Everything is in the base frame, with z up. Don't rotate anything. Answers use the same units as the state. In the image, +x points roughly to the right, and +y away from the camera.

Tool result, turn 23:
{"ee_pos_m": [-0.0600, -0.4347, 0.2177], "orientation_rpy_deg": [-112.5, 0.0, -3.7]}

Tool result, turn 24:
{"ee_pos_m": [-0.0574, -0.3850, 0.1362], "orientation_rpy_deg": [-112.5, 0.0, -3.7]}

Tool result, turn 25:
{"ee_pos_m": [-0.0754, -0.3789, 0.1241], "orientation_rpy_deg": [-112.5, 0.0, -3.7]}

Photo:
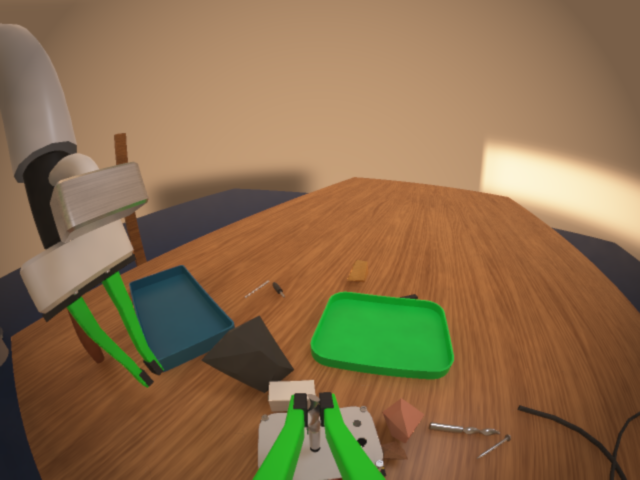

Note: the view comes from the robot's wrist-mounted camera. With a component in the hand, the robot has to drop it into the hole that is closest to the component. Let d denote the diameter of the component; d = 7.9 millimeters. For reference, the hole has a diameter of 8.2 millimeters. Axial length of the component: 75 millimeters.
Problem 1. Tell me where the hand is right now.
[-0.0754, -0.3789, 0.1241]
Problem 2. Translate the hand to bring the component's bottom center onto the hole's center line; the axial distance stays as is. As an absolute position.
[-0.0754, -0.3788, 0.1241]
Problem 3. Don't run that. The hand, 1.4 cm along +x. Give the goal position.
[-0.0614, -0.3789, 0.1241]
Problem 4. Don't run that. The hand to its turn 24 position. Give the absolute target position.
[-0.0574, -0.3850, 0.1362]
